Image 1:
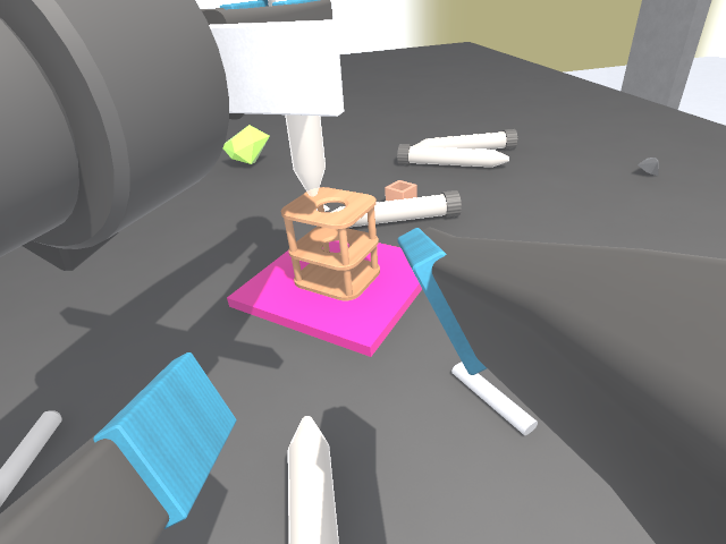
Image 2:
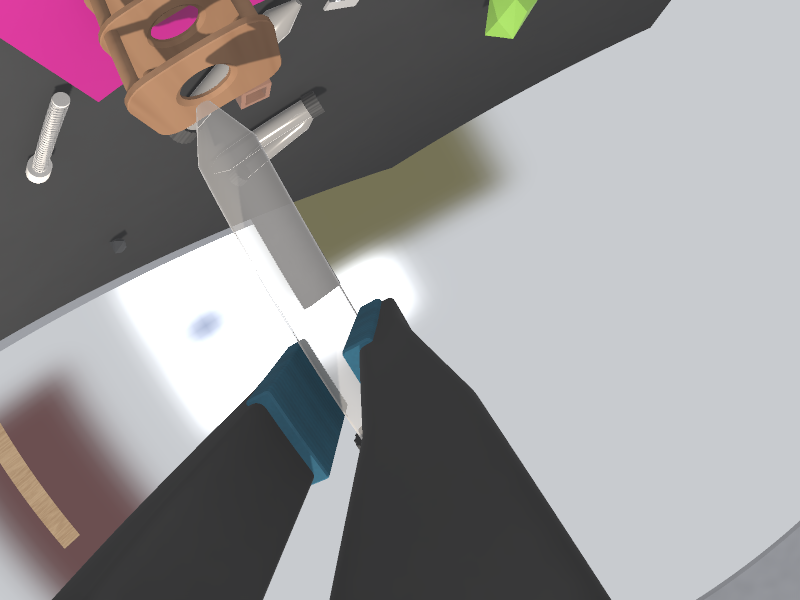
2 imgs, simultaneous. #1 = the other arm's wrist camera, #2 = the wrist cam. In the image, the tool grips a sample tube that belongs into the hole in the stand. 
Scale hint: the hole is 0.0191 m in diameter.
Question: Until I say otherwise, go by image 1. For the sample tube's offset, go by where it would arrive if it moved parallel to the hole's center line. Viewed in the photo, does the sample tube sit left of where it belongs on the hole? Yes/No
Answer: Yes

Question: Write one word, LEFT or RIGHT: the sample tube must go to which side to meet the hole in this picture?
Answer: RIGHT

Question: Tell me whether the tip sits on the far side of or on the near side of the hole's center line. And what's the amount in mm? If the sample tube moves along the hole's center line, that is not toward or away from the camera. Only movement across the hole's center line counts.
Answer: 17.1 mm to the near side

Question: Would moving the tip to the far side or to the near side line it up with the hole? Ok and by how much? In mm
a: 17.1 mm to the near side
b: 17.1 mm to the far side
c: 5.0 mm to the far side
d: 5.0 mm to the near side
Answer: b

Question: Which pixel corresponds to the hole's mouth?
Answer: (330, 204)

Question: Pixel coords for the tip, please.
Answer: (313, 194)

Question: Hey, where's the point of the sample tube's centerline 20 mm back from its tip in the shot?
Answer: (308, 162)

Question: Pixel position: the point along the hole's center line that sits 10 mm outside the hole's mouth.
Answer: (328, 190)

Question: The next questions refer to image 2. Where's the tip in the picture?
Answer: (203, 105)

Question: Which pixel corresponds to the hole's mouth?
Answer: (207, 85)

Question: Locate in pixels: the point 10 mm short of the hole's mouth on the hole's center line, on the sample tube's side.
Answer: (219, 107)

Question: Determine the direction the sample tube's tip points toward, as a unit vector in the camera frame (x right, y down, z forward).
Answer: [-0.48, -0.85, -0.18]

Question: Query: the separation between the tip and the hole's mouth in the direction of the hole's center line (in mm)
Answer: 15.3

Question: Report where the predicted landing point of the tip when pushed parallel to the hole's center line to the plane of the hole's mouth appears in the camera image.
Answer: (183, 66)

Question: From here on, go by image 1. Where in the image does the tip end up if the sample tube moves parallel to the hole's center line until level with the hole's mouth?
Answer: (316, 218)

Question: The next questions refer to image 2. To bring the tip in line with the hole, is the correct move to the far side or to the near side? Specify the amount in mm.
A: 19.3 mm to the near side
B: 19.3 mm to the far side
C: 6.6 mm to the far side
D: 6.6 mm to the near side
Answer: B

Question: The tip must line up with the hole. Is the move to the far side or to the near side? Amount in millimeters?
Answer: 19.3 mm to the far side
